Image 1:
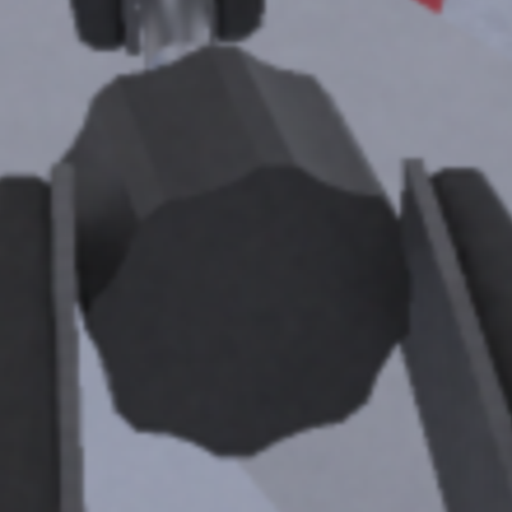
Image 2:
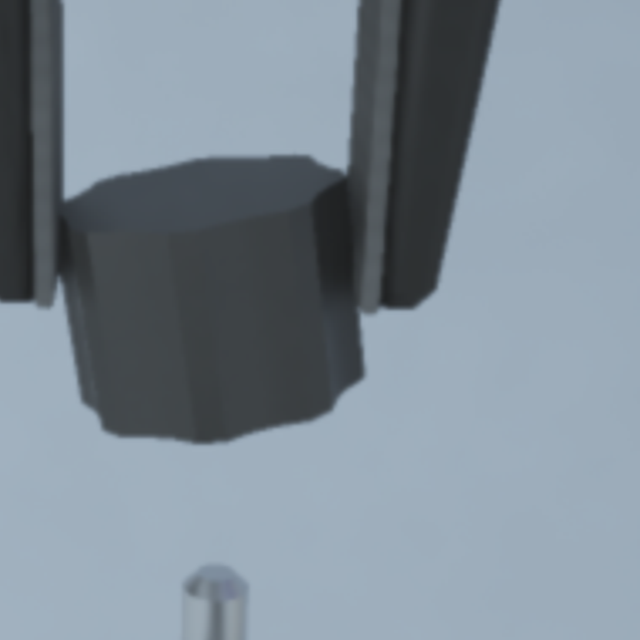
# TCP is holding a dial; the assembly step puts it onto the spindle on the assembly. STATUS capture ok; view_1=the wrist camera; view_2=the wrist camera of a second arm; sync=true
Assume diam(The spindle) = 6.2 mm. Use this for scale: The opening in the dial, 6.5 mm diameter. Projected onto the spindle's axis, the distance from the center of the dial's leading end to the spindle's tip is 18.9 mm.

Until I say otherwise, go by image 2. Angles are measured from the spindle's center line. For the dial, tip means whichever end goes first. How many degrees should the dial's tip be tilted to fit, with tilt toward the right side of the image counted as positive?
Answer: -9°

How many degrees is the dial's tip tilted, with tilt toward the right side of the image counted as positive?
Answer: 9°

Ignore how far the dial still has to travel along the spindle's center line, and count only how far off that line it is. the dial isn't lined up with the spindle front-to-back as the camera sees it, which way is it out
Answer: forward, toward the camera

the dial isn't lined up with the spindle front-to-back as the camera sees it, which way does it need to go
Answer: back, away from the camera
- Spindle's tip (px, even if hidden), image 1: (181, 82)
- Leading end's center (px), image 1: (200, 180)
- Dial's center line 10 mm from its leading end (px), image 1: (231, 253)
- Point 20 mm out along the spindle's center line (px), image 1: (199, 214)
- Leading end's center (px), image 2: (222, 388)
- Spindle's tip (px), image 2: (216, 572)
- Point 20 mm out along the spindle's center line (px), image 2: (222, 367)
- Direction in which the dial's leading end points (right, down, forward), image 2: [0.15, 0.93, 0.34]
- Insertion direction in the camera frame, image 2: [0.00, 0.94, 0.34]
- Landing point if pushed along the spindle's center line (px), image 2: (215, 584)
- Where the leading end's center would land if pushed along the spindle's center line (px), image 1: (183, 57)

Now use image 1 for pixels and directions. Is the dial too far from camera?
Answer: No

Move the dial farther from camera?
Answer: Yes
